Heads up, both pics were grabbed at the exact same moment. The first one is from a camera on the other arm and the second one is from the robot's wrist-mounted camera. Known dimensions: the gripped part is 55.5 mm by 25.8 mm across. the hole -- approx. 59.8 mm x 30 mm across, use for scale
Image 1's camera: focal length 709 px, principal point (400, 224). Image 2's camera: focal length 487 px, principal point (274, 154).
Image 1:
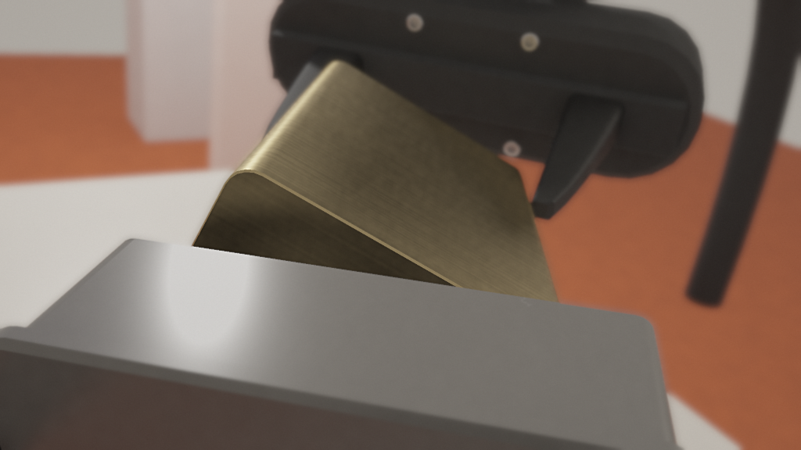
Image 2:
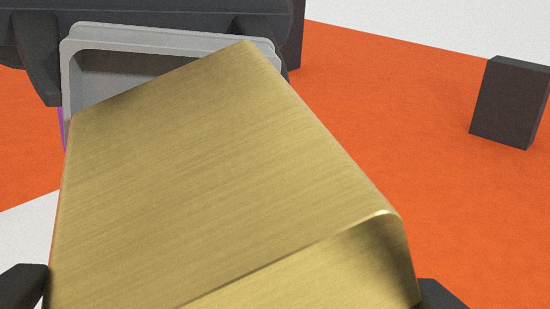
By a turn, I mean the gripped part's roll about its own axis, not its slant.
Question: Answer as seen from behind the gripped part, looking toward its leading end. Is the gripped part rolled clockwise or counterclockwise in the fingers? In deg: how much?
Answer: counterclockwise, 24°

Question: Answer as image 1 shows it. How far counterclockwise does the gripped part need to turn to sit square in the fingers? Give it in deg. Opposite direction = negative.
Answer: +24

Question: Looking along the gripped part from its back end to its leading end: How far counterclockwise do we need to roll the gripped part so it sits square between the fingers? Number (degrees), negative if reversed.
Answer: -24
